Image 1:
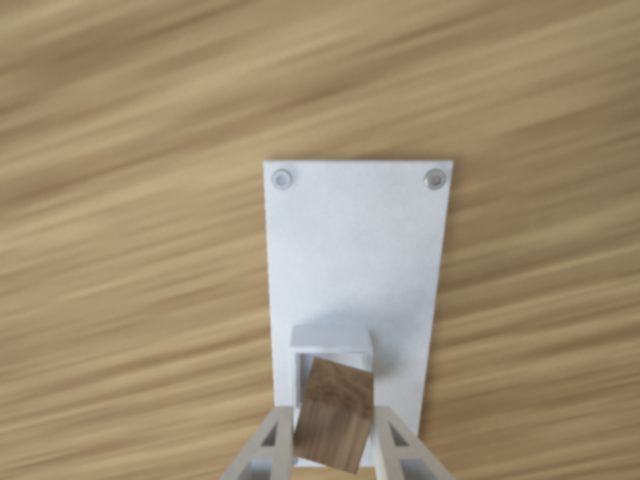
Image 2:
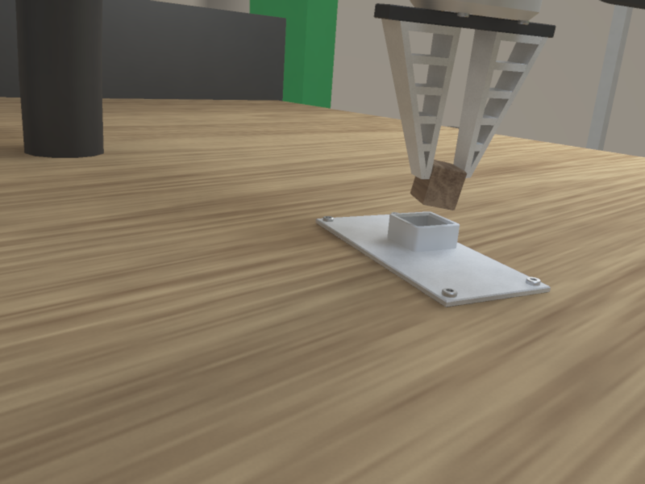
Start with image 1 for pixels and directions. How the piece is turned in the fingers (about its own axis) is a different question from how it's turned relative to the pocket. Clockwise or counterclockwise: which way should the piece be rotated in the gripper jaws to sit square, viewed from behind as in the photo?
Counterclockwise
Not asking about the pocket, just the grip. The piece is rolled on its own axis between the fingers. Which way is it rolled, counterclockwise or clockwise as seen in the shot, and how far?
Clockwise, 13°
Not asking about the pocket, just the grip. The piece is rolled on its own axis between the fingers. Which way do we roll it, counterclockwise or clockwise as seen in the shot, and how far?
Counterclockwise, 13°
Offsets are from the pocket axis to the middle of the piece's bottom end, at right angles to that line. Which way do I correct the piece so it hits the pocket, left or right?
left
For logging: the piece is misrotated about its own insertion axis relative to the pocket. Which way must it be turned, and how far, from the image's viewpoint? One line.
counterclockwise 12 degrees
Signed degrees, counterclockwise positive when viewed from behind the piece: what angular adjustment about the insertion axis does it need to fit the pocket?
+12
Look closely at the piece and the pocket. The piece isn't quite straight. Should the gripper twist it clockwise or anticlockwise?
anticlockwise
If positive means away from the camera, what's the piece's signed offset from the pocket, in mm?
-6 mm
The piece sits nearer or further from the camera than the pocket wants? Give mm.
Nearer, 6 mm.
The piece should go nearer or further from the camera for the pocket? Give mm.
Further, 6 mm.
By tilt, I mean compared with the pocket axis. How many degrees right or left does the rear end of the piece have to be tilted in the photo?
8° right.
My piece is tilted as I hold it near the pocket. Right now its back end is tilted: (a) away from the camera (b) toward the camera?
b
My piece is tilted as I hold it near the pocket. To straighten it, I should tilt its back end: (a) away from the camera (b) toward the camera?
a
